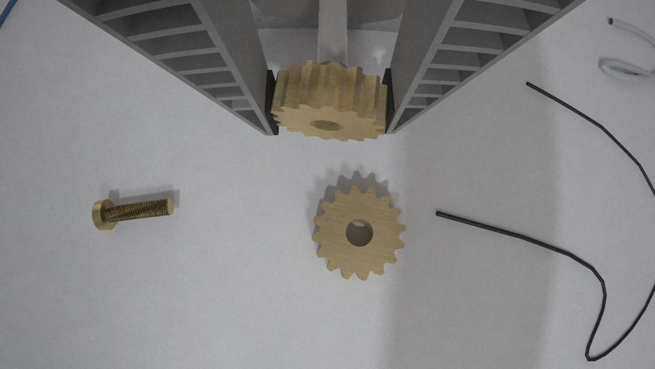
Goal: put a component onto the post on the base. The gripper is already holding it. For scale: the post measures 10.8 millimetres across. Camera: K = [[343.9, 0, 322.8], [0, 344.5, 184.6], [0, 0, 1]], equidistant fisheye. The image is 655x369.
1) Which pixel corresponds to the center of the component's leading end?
(332, 86)
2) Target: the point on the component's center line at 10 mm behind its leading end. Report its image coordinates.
(328, 113)
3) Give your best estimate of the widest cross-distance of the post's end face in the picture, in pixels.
30
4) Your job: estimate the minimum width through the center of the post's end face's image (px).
15
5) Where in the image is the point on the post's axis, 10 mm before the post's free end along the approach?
(331, 93)
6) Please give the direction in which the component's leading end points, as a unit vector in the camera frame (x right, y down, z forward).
[0.14, -0.98, 0.11]
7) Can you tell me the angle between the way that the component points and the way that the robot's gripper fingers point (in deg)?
95
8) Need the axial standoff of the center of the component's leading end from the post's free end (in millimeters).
7
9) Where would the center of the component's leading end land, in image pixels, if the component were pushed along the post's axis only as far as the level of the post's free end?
(332, 68)
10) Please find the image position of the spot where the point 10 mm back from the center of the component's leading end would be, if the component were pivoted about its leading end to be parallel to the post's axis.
(331, 112)
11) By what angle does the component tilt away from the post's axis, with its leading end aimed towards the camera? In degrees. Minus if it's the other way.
4
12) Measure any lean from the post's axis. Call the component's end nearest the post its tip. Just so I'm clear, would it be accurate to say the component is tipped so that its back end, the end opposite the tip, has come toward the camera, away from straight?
No
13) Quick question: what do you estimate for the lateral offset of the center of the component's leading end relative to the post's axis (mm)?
0
